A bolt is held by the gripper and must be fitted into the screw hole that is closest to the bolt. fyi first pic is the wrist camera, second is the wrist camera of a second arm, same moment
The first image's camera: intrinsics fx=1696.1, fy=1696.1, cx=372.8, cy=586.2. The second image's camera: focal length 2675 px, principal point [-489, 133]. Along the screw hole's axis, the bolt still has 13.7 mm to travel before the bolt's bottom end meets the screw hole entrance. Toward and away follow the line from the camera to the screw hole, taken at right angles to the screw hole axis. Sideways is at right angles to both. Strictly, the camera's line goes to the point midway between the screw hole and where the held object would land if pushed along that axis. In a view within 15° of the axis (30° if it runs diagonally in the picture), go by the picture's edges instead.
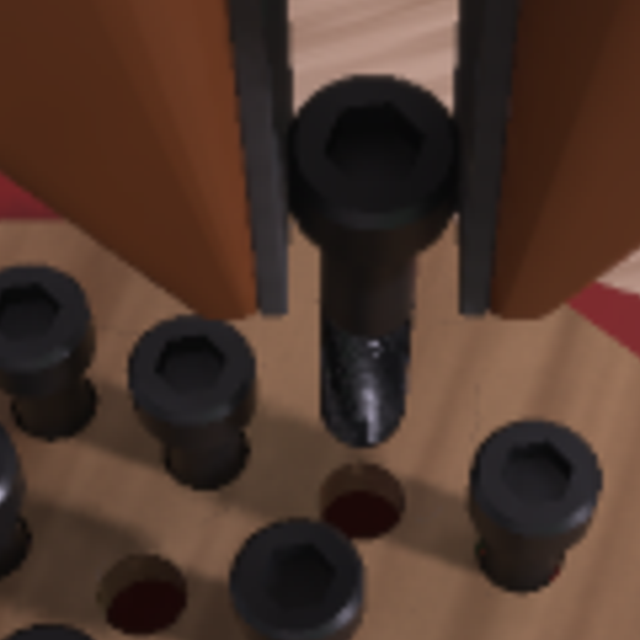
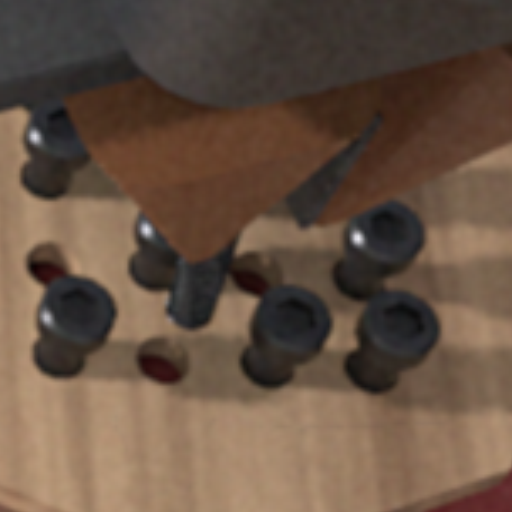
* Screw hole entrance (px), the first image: [361, 501]
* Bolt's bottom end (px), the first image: [362, 411]
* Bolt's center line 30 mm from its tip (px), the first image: [372, 184]
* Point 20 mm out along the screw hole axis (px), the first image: [361, 368]
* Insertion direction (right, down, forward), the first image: [-0.01, 0.40, 0.92]
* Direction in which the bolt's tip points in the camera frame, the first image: [-0.02, 0.31, 0.95]
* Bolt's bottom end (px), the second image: [188, 311]
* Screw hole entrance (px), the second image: [163, 360]
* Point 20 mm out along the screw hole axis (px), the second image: [200, 284]
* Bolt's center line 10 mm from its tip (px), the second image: [203, 265]
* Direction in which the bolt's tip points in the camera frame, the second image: [0.03, 0.60, 0.80]
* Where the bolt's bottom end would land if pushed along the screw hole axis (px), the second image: [163, 362]
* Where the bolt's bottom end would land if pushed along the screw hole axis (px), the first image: [361, 498]
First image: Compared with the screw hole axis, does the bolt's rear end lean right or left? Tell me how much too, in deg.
Right, 1 deg
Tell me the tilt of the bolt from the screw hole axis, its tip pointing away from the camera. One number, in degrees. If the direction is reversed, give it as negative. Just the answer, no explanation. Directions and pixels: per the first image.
+6
